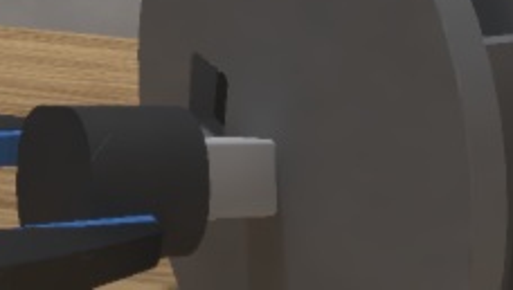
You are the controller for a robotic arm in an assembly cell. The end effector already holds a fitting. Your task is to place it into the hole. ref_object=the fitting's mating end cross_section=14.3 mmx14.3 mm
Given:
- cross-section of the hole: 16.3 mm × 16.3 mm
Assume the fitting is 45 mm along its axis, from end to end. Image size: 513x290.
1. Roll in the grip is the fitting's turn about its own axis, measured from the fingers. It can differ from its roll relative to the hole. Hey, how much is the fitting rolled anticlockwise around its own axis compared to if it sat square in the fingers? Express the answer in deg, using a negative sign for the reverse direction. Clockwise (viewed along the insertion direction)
21
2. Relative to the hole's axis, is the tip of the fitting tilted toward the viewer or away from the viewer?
Away
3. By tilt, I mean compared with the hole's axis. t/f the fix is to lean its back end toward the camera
false
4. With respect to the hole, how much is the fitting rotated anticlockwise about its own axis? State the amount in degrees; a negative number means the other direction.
21
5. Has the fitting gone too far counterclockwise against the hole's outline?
Yes
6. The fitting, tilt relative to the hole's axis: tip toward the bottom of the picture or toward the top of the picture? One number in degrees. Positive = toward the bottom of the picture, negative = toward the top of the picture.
5
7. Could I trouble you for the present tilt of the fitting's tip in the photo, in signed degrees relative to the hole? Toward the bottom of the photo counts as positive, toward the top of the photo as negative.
+5°
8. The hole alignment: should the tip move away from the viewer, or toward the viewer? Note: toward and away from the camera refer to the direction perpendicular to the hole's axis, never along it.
Away
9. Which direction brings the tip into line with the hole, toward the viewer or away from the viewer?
Away
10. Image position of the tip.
[257, 175]
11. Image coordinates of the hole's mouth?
[206, 99]
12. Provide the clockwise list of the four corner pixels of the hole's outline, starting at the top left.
[192, 50], [227, 78], [221, 151], [186, 120]
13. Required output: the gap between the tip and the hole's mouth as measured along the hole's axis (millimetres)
1 mm
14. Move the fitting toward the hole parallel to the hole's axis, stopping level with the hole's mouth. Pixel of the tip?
[261, 174]
